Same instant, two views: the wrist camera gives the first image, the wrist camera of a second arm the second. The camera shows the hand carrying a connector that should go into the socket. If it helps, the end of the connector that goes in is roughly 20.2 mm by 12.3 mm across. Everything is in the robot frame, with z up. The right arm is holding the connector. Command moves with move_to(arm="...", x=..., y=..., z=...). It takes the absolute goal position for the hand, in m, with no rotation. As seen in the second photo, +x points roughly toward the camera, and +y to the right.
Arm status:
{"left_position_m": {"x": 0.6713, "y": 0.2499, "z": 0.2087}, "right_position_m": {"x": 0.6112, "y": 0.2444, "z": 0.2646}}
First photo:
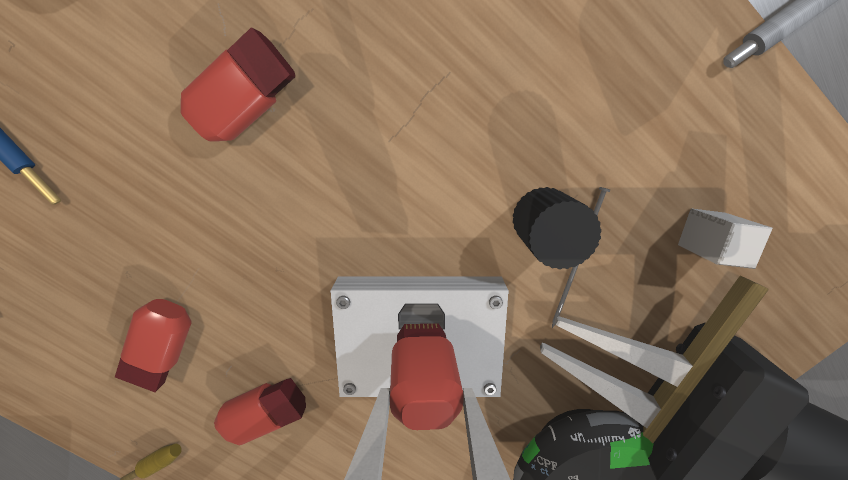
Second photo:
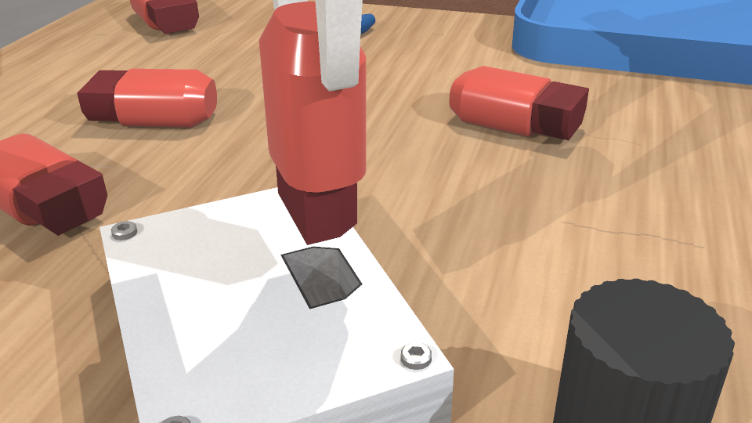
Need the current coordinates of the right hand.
{"x": 0.6112, "y": 0.2444, "z": 0.2646}

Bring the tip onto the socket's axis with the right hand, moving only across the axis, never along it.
move_to(arm="right", x=0.6112, y=0.2443, z=0.2646)
